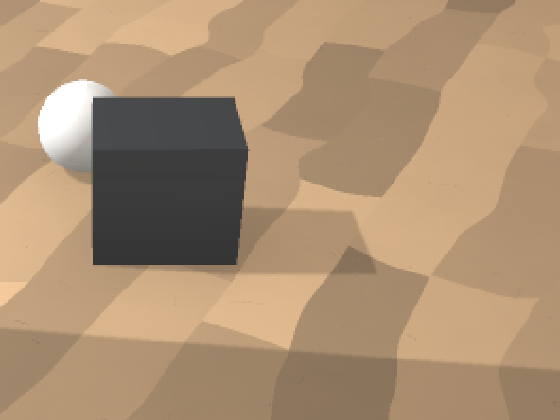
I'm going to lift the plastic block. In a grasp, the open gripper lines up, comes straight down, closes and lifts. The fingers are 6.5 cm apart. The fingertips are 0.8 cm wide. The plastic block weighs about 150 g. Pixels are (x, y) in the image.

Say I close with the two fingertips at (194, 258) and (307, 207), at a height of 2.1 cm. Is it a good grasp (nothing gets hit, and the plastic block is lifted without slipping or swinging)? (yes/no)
no
